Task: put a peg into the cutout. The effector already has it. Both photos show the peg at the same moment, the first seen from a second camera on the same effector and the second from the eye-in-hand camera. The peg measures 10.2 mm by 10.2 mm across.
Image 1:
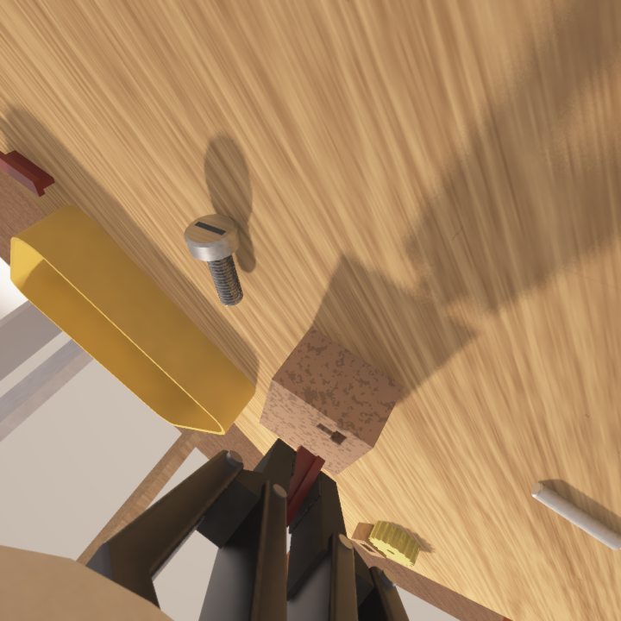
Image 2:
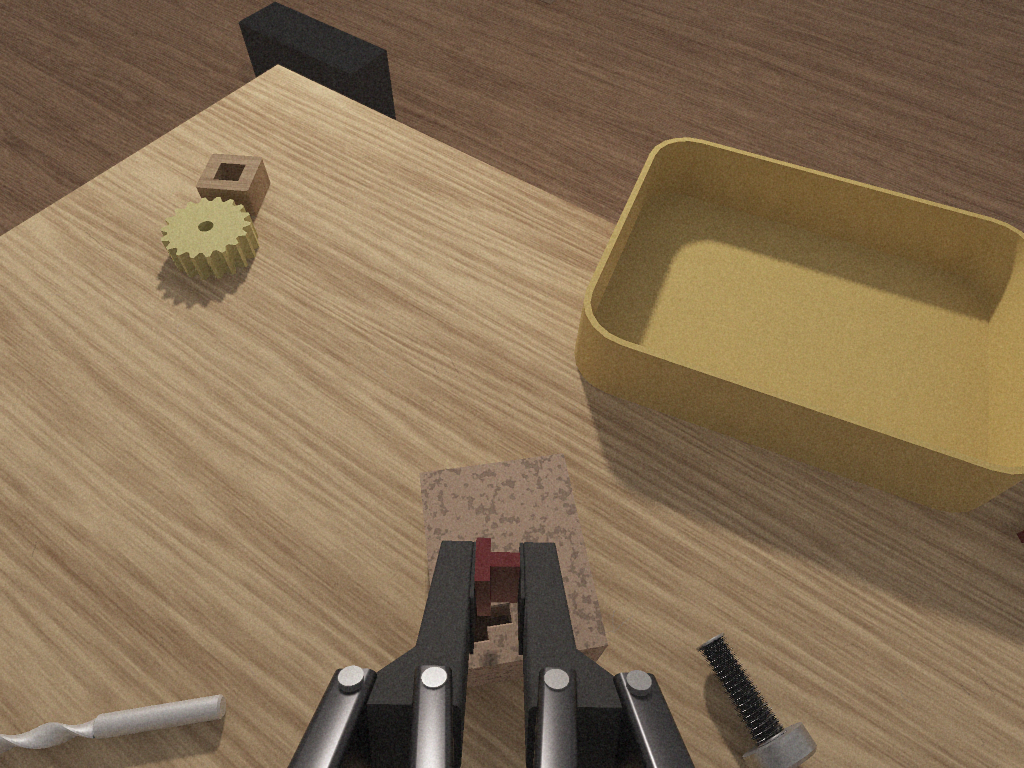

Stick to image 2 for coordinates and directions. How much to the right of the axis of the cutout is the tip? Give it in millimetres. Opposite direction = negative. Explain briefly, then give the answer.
Tip at (497, 596), cutout at (489, 616)
Gap along the axis ≈ 10.3 mm
Pushed straight in, it lands at (497, 606)
Its miss has a component of 7.7 px to the right
Scale that way ≈ 3.67 px/mm
Offset = 7.7 / 3.67 = 2.1 mm
Answer: +2.1
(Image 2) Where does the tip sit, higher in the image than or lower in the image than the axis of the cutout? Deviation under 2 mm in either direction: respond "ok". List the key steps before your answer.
Tip at (497, 596), cutout at (489, 616)
Gap along the axis ≈ 10.3 mm
Pushed straight in, it lands at (497, 606)
Its miss has a component of 10.4 px toward the top of the picture
Scale that way ≈ 3.77 px/mm
Offset = 10.4 / 3.77 = 2.8 mm
Answer: Higher
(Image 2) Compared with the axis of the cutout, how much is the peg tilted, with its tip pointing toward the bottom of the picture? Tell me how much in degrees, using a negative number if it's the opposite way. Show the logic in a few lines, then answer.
Tip at (497, 596)
20 mm back along its center line: (497, 568)
If it were straight, that would be at (498, 572)
The difference has a component of 4.3 px toward the top of the picture
At about 4.22 px/mm, that's 4.3 / 4.22 = 1.0 mm
Its rear end leans asin(1.0 / 20) = 3° that way, so its tip points toward the bottom of the picture
Answer: +3
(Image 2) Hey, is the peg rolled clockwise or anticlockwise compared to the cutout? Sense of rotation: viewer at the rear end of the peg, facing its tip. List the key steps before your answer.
Across its tip, its midline runs from (478, 595) to (517, 596)
Matched to the cutout, that would run from (478, 599) to (516, 592)
So it's rolled about 10° clockwise
Answer: Clockwise
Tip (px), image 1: (310, 453)
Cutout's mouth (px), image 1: (330, 433)
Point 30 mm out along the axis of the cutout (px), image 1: (289, 504)
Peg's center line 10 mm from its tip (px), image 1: (296, 477)
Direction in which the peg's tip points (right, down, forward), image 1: [0.52, -0.68, 0.51]
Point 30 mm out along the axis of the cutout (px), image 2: (489, 584)
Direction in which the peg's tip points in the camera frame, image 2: [-0.02, 0.59, 0.81]
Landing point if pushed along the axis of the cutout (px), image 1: (324, 431)
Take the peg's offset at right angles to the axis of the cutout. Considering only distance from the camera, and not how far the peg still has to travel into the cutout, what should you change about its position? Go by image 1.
Move it closer to the camera
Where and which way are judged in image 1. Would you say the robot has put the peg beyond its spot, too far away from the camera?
Yes
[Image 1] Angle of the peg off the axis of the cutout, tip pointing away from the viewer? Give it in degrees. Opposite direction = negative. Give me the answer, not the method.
-3
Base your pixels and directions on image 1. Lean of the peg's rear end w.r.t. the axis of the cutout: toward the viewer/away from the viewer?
Away
